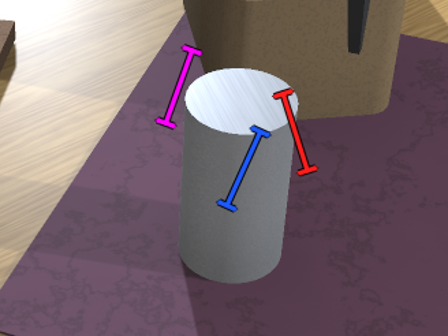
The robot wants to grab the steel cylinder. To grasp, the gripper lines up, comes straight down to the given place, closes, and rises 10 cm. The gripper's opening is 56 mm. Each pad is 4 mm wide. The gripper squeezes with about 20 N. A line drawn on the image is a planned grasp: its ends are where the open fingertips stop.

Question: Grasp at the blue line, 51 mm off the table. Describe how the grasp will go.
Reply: It's held firmly, and lifts cleanly.
